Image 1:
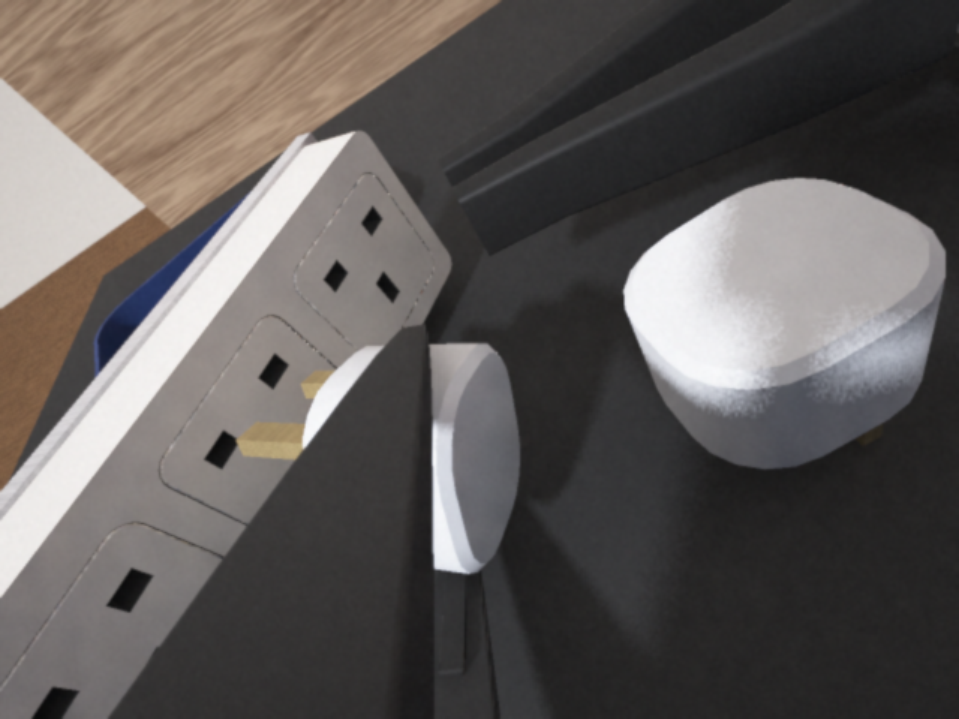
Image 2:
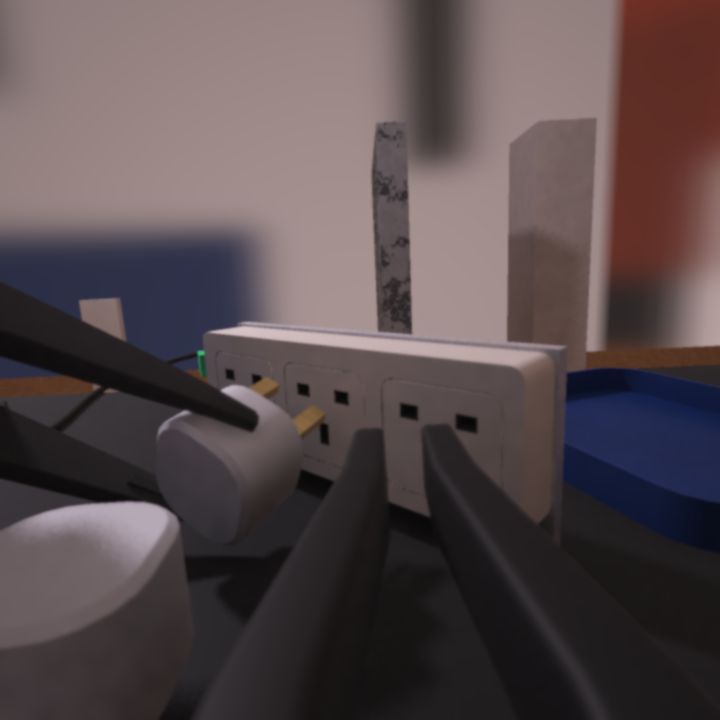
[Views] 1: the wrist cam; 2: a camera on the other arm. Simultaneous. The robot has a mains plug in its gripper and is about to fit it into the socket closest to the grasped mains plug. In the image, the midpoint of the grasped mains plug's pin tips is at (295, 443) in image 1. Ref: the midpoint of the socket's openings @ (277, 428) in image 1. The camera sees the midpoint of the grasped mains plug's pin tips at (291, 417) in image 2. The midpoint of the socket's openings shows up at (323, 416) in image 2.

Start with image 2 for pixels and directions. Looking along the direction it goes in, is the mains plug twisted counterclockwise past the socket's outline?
No.

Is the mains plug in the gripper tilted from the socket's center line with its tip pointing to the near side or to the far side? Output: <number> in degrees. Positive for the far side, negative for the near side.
6

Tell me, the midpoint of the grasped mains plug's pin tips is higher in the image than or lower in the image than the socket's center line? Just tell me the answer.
higher

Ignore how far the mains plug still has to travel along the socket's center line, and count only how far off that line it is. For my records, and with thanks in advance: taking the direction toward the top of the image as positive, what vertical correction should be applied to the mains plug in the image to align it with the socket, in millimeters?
-3.9 mm

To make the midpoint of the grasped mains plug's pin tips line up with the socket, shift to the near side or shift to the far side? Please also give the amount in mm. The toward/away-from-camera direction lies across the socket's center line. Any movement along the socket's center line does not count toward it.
2.4 mm to the near side

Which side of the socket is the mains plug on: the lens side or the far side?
the far side

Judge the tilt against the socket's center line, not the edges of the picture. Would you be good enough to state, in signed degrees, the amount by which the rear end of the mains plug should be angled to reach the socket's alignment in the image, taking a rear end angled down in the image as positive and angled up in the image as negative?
-13°
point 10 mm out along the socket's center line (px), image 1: (302, 433)
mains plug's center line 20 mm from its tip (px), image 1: (369, 447)
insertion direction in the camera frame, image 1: [-0.82, -0.04, 0.57]
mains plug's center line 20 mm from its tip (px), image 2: (256, 442)
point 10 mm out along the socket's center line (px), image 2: (304, 423)
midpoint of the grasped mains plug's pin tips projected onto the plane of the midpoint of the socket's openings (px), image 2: (316, 408)
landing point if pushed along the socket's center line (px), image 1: (261, 436)

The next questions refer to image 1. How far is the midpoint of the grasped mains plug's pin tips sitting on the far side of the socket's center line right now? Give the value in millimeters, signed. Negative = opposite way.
-3.7

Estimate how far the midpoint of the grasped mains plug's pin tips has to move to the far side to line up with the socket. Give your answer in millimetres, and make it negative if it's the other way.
3.7
